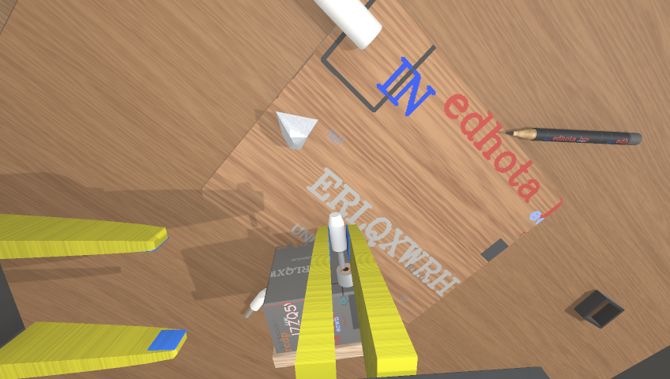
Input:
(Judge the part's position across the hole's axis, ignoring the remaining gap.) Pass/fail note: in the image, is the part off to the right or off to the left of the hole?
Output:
Off to the left

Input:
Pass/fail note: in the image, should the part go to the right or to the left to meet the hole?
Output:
To the right

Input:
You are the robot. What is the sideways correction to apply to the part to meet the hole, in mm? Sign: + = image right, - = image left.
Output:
+2.1 mm
